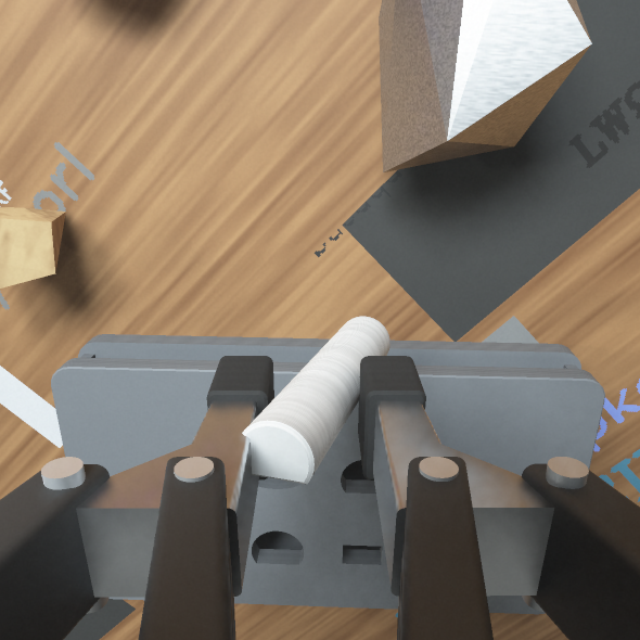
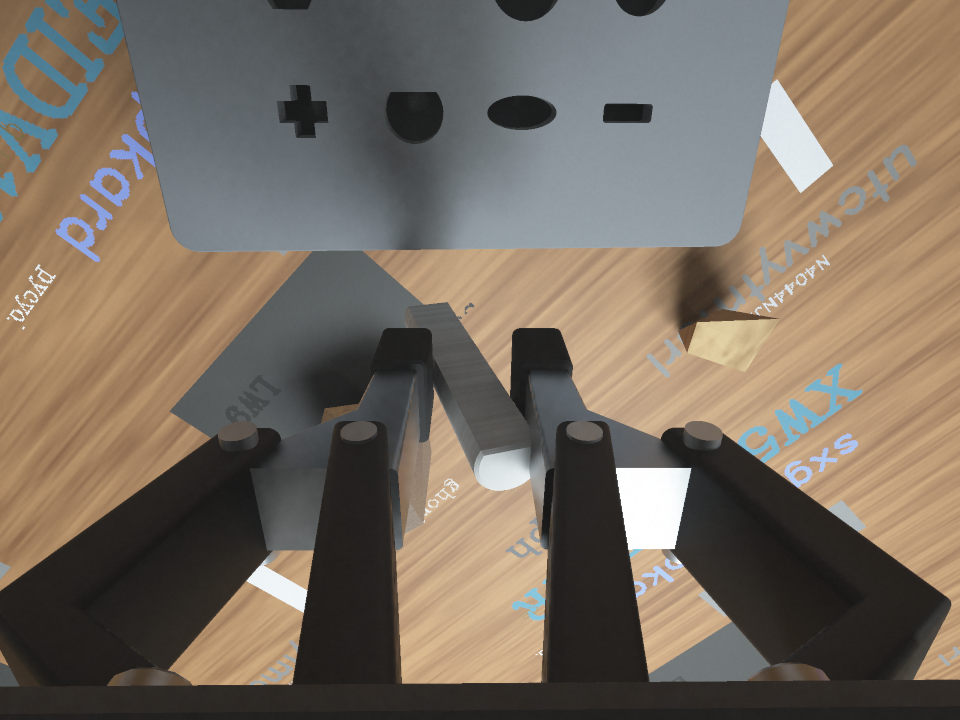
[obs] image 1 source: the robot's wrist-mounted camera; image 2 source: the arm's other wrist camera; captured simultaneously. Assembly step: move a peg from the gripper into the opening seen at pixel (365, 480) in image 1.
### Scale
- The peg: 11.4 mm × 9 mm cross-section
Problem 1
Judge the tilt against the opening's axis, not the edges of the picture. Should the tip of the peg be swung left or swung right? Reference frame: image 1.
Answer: It should be swung left.
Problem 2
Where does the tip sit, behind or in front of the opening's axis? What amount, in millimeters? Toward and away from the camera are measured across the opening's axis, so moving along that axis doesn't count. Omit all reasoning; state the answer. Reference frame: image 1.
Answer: In front, 43.6 mm
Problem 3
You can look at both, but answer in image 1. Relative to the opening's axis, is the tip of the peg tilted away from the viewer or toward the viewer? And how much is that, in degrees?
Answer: Away, 4.0°
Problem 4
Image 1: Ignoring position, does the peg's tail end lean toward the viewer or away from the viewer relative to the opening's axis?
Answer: Toward
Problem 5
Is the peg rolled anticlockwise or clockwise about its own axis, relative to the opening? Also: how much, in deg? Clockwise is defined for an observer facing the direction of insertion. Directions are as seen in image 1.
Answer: 0.0°
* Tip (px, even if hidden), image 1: [364, 340]
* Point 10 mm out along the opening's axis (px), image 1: [365, 503]
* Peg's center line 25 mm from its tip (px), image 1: [333, 381]
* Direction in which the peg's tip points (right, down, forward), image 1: [0.28, -0.36, 0.89]
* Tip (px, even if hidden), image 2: [427, 315]
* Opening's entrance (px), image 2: [413, 112]
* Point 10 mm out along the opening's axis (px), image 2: [411, 115]
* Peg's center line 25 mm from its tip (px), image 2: [456, 367]
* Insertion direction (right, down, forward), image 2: [-0.07, -0.44, 0.89]
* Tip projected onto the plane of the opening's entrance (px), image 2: [428, 299]
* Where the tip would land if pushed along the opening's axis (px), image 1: [364, 324]
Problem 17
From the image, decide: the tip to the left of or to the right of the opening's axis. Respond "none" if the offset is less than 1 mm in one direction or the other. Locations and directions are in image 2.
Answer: Right
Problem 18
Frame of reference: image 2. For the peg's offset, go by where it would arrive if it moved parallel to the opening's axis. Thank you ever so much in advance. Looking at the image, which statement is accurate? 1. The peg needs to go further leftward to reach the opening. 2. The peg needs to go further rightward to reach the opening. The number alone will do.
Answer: 1
